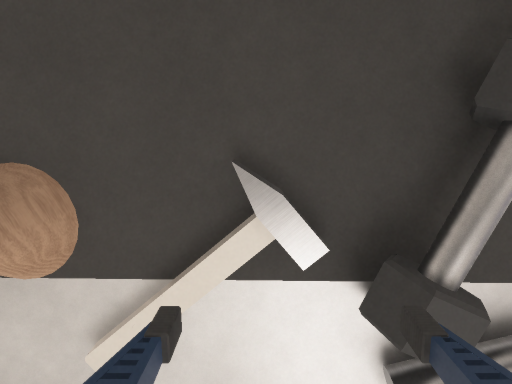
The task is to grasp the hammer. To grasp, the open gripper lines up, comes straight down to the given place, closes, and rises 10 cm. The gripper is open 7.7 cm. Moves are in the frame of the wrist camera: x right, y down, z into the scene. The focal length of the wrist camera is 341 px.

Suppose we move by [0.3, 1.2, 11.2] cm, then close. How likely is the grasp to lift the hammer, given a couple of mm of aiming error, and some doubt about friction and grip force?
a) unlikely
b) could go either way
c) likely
a

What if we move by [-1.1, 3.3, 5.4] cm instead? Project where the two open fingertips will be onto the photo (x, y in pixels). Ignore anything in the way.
[183, 344] and [333, 344]

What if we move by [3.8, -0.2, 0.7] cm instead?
[287, 305] and [493, 305]
